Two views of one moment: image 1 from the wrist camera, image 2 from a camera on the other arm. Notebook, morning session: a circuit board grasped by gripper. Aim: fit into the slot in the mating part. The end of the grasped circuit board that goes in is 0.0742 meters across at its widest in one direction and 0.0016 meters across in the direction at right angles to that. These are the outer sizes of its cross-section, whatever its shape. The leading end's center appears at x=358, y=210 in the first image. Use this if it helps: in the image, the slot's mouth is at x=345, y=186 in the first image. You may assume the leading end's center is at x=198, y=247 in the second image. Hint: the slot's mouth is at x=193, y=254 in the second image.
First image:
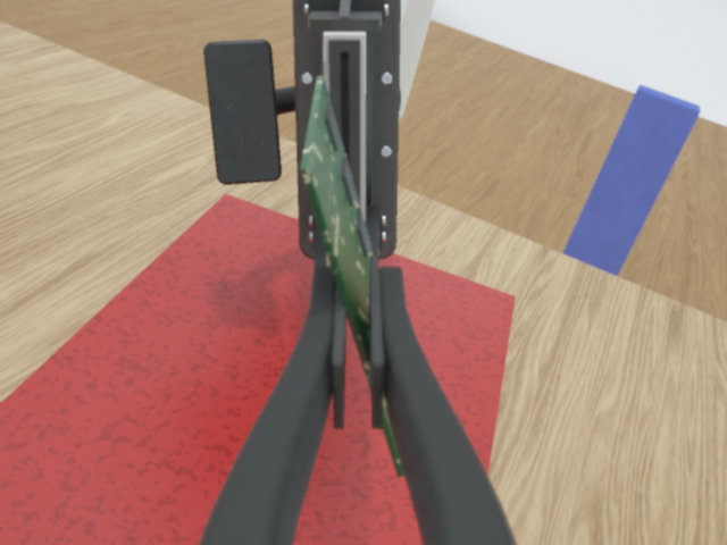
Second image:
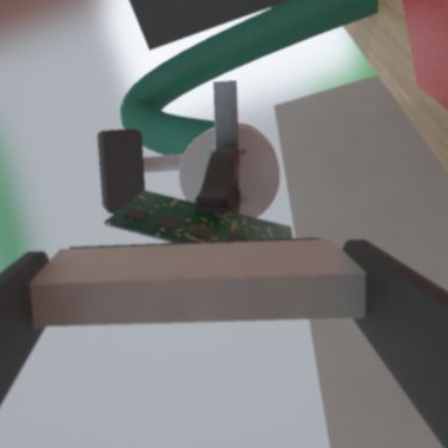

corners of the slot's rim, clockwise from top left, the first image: x=340, y=56, x=348, y=56, x=349, y=303, x=342, y=303
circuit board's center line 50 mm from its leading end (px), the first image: x=358, y=308
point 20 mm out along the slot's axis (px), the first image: x=344, y=204
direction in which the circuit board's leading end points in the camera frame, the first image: [-0.01, -0.48, 0.88]
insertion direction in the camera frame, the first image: [-0.01, -0.33, 0.94]
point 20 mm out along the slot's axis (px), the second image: x=192, y=237
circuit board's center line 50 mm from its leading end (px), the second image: x=213, y=215
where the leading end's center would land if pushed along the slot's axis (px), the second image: x=199, y=265
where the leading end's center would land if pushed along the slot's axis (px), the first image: x=357, y=192
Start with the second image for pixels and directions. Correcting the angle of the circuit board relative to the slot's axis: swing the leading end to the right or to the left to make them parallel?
right
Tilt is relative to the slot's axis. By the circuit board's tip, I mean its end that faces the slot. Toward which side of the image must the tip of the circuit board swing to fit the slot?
Right
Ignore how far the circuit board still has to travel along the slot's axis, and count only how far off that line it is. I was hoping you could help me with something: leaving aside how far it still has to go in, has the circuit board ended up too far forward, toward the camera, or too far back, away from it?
back
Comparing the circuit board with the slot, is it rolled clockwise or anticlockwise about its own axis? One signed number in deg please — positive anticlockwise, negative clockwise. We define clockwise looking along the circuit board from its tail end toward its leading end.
15
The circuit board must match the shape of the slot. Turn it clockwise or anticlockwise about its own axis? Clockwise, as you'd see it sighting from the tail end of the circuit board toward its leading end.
clockwise
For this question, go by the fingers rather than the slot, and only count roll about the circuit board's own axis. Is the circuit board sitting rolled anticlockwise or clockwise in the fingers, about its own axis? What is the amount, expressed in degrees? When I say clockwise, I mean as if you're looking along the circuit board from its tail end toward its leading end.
anticlockwise, 15°
